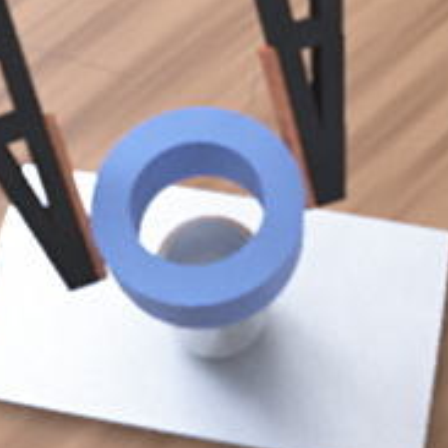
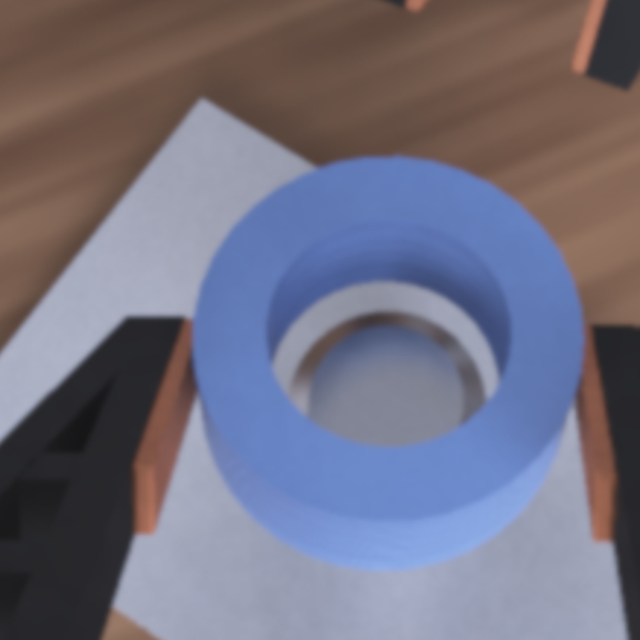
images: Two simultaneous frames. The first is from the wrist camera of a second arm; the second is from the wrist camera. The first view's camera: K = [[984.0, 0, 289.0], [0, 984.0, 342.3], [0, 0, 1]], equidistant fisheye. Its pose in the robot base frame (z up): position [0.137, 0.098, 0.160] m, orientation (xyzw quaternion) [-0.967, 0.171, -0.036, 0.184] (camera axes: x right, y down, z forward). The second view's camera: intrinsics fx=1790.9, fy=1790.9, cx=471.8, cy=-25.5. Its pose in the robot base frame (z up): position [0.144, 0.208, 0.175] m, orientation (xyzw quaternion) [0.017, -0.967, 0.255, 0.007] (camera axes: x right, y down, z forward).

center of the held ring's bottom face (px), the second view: (384, 387)

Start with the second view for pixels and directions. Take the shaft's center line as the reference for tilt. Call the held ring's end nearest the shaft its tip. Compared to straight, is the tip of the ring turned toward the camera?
Yes

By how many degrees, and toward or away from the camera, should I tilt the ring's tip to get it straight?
5 degrees, away from the camera.

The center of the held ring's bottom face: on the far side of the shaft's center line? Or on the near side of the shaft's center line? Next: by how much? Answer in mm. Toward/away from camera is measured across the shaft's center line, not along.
near side, 1 mm

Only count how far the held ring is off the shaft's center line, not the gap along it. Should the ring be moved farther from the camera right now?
Yes
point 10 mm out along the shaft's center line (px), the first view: (203, 225)
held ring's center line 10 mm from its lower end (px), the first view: (197, 206)
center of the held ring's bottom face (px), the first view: (203, 233)
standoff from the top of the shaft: 6 mm
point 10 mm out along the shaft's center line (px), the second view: (383, 364)
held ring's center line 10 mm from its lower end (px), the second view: (388, 336)
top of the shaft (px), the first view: (208, 256)
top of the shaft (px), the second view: (386, 400)

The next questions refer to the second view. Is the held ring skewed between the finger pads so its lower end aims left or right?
left
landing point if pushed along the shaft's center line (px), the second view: (386, 409)
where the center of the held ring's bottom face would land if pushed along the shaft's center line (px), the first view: (206, 252)

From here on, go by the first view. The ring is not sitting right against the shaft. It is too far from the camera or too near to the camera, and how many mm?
Too far from the camera, by 1 mm.

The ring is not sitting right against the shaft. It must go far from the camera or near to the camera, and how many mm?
Near to the camera, by 1 mm.
